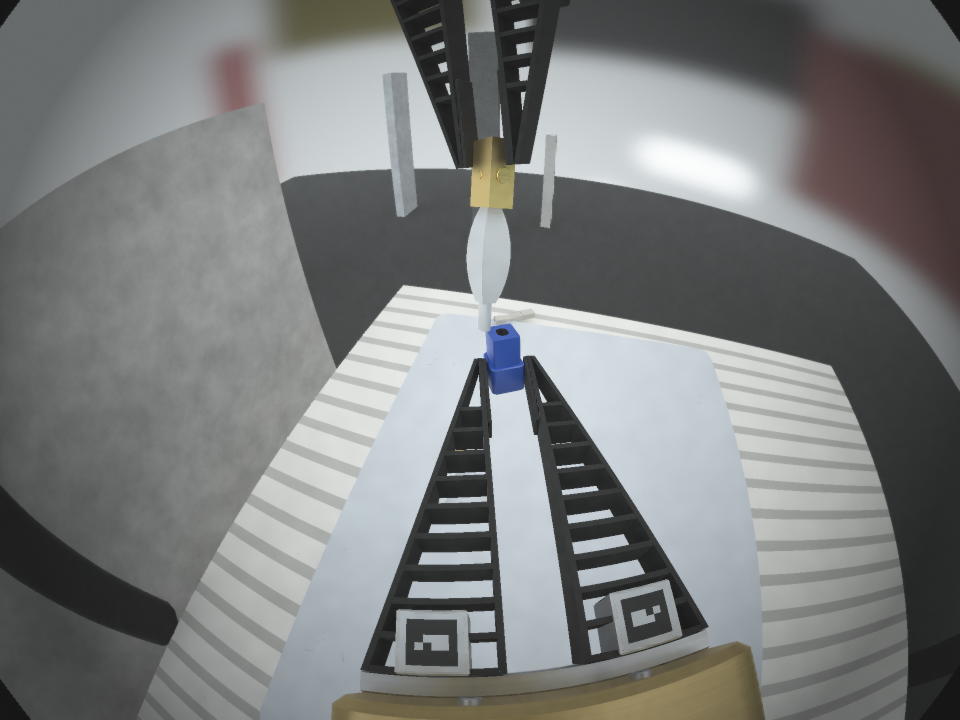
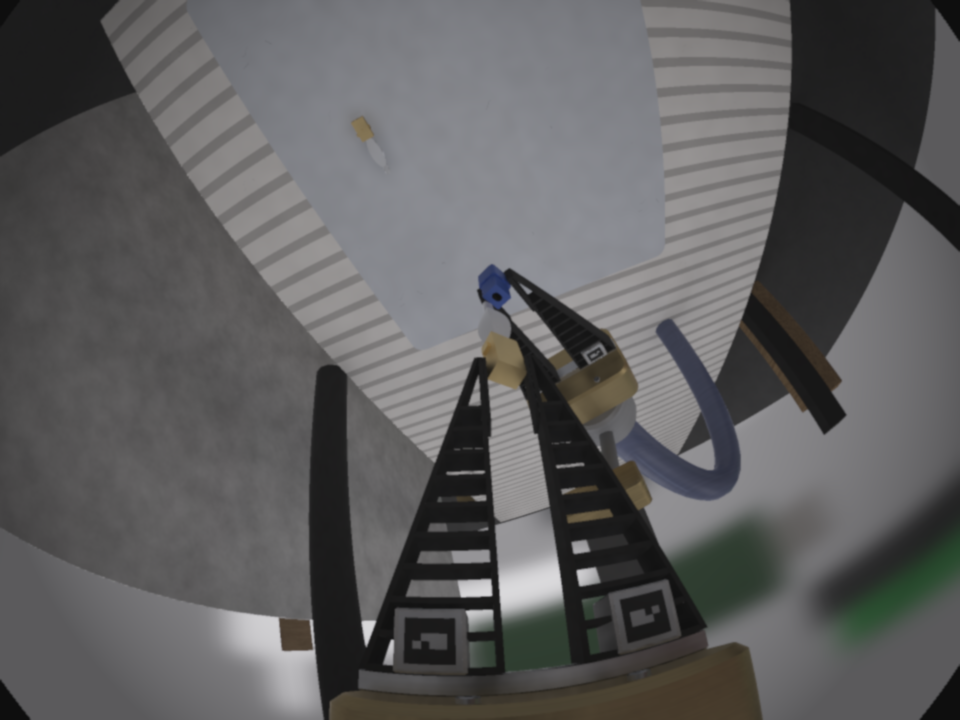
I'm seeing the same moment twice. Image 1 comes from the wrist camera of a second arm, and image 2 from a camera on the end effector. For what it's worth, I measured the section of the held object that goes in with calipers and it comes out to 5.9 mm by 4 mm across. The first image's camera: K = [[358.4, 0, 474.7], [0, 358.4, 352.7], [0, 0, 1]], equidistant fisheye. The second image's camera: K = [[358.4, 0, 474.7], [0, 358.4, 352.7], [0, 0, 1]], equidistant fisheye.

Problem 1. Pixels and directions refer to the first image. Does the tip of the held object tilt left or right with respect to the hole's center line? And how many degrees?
7 deg left

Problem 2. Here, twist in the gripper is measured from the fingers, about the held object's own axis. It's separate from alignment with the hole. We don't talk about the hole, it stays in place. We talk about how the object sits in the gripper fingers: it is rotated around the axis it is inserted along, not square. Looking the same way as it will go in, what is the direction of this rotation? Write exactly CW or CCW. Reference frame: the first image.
CW

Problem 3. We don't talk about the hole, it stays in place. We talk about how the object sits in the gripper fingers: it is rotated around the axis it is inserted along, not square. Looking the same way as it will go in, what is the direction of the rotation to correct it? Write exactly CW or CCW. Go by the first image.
CCW

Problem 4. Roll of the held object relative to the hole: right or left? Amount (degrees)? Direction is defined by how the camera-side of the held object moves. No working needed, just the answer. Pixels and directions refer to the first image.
16 deg right

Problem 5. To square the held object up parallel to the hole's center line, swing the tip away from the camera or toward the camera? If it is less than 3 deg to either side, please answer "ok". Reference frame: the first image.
away
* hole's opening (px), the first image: (502, 332)
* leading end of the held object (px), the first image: (483, 329)
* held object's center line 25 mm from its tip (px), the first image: (487, 265)
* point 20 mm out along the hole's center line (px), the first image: (500, 283)
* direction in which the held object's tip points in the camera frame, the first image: [-0.05, 0.92, 0.40]
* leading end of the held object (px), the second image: (487, 305)
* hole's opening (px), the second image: (497, 297)
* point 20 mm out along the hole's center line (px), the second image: (500, 316)
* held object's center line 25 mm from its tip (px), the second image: (492, 324)
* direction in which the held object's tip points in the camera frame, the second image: [-0.08, -0.50, 0.86]
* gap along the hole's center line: 1.8 mm
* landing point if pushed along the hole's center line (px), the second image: (487, 303)
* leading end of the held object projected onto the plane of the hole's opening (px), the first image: (484, 333)

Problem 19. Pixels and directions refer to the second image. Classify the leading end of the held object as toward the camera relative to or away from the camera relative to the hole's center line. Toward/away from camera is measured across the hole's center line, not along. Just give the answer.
away

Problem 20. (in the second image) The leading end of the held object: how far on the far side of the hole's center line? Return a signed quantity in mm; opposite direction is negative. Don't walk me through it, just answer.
3.2

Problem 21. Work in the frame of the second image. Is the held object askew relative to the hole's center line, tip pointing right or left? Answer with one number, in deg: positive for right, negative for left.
-4

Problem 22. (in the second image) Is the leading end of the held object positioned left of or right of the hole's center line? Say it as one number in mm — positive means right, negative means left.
-6.3

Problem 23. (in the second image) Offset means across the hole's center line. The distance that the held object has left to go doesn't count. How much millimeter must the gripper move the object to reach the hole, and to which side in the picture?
6.3 mm to the right
